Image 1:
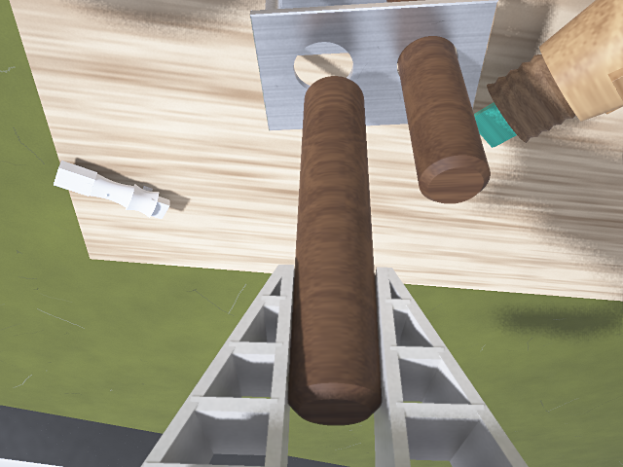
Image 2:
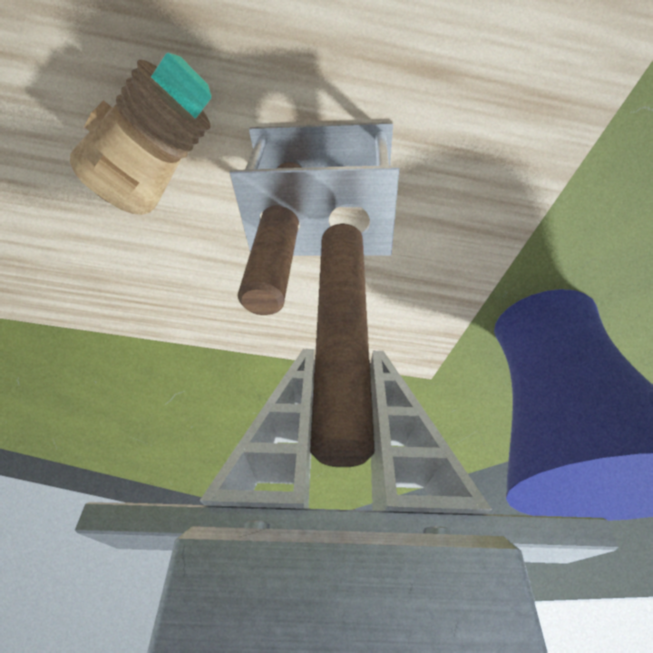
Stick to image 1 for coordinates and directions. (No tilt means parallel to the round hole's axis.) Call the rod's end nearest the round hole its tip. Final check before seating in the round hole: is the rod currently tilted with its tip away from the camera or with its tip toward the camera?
It is tilted with its tip 2° away from the camera.
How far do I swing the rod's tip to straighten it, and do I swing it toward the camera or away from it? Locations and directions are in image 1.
2°, toward the camera
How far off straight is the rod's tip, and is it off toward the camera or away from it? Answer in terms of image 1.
2°, away from the camera
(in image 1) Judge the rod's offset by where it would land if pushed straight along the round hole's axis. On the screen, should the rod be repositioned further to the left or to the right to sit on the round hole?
It should be repositioned further to the left.
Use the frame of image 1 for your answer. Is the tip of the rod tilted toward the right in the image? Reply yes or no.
yes
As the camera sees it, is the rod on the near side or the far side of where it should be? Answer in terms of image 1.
the far side
